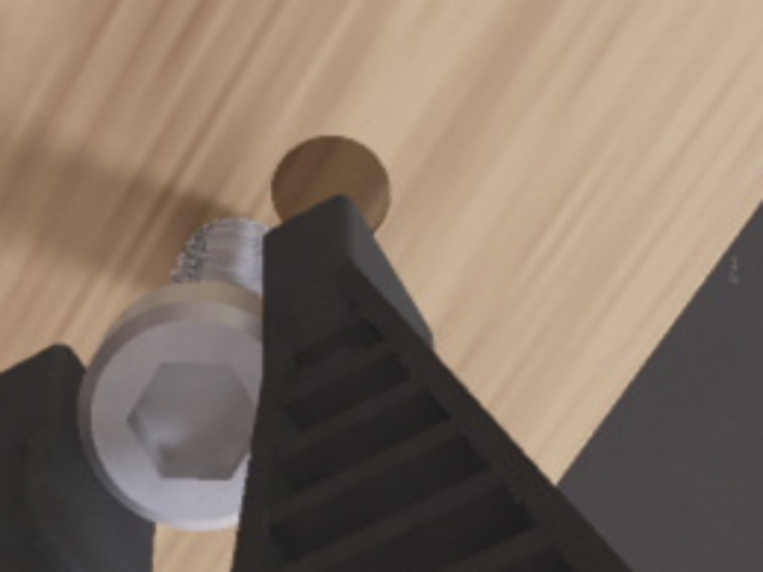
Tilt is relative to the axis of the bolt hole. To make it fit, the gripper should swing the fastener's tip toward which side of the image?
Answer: Left
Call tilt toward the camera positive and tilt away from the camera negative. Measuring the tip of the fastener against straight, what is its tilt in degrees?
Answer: -8°
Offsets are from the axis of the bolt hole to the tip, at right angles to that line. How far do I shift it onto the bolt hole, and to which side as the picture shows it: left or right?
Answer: 8 mm to the right
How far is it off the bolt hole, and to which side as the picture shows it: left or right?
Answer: 8 mm to the left
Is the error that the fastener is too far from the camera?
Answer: Yes
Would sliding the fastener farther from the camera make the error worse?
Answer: Yes
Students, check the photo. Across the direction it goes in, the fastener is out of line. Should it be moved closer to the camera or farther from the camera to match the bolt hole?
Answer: Closer
